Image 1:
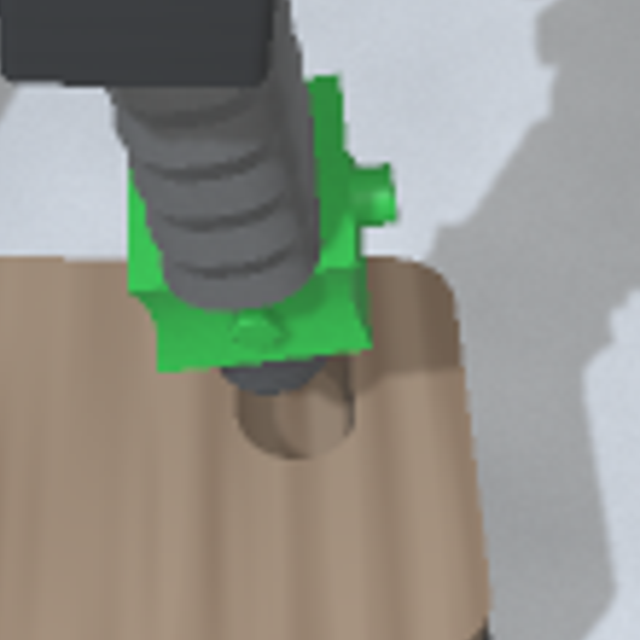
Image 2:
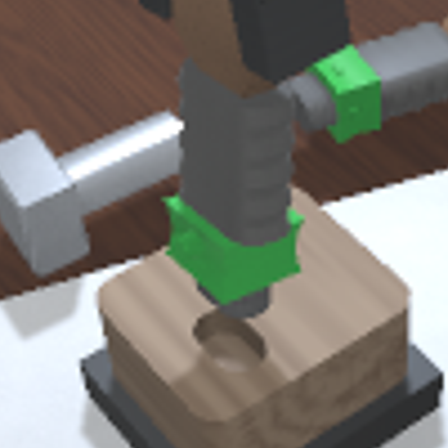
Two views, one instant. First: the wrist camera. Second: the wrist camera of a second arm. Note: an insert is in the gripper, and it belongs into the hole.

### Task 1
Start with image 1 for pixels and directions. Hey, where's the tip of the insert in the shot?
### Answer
(272, 315)
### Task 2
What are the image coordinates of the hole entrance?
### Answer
(294, 383)
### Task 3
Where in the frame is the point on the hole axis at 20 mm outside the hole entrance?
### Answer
(305, 224)
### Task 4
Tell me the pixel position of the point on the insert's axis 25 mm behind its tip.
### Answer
(223, 125)
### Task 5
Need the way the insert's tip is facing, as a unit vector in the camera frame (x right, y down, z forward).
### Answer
[0.20, 0.69, 0.70]
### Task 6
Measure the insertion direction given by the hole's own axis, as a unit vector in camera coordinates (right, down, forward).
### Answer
[0.02, 0.78, 0.63]
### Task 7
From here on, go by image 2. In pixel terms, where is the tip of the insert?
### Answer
(232, 294)
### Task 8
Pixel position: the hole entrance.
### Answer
(230, 340)
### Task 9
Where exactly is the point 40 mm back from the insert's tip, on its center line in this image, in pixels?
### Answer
(235, 99)
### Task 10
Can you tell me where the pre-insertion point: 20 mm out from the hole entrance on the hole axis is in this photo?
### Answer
(221, 267)
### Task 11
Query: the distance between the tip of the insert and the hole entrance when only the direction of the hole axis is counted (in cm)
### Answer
1.02 cm
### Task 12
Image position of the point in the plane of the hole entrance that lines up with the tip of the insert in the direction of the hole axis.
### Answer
(236, 330)
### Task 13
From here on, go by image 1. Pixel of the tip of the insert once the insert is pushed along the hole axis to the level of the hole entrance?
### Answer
(268, 392)
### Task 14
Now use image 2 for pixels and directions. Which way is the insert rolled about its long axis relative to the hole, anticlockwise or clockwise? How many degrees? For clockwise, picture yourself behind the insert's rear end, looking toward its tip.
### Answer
0°
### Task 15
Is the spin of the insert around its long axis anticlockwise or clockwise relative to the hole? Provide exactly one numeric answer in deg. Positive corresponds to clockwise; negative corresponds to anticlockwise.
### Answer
0
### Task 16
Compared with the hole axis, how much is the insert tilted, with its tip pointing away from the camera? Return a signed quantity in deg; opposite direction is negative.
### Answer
-11
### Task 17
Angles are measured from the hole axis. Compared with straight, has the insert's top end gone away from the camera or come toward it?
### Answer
Away
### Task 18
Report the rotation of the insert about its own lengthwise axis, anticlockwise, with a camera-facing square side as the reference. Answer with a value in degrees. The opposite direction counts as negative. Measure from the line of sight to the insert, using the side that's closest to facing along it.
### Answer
36
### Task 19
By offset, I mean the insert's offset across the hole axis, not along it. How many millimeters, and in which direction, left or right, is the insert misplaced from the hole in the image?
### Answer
1.4 mm, right
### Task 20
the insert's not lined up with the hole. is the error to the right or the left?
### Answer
to the right
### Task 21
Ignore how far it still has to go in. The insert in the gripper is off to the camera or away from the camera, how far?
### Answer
Away from the camera, 2.1 mm.
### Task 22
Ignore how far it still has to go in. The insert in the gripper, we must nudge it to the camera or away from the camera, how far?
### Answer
To the camera, 2.1 mm.
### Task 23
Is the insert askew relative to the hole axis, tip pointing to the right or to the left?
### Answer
Left
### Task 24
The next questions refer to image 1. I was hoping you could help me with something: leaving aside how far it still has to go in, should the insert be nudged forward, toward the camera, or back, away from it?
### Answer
back
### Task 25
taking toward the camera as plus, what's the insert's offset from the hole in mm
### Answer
+1.3 mm
